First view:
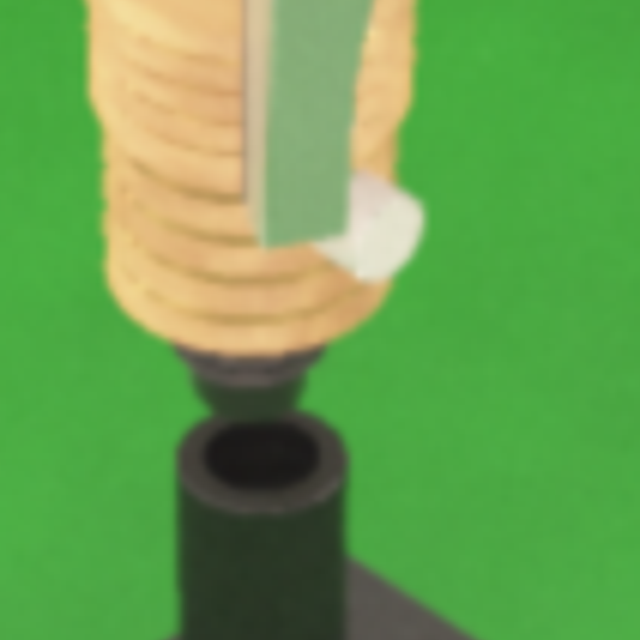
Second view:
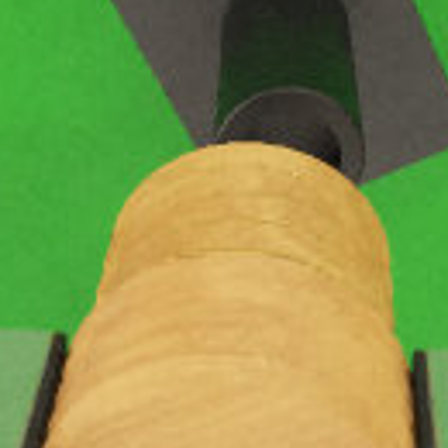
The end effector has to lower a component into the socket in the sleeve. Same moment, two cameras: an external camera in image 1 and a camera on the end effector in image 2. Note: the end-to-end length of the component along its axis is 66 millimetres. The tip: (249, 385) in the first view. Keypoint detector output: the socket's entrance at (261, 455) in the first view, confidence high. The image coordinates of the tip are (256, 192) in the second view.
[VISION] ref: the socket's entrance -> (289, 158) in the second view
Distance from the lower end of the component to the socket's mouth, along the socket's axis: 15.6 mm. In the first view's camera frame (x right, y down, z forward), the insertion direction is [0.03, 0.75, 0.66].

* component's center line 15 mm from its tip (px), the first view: (249, 292)
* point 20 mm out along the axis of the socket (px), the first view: (261, 330)
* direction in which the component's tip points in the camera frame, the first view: [0.02, 0.72, 0.69]
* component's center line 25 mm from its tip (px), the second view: (247, 292)
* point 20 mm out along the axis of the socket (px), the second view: (291, 228)
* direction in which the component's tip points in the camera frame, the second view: [0.02, -0.58, 0.82]
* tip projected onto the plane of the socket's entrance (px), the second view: (257, 139)
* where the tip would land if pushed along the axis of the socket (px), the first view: (249, 482)

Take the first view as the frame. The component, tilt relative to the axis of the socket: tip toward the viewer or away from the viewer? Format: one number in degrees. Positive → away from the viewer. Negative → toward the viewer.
2

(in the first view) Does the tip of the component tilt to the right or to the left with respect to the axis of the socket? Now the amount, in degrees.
0°

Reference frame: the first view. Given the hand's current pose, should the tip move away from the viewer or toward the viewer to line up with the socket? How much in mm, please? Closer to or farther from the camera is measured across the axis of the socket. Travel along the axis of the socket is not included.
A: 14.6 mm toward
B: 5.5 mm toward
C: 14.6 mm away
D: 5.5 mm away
D

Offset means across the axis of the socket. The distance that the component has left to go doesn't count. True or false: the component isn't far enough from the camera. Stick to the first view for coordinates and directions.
True
